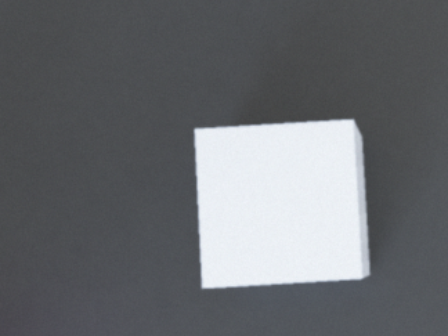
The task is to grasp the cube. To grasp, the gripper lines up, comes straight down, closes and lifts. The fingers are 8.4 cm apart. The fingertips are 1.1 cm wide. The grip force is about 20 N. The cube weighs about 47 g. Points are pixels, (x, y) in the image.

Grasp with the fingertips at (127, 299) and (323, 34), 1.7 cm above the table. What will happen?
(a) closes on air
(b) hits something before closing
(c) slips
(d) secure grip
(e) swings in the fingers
c
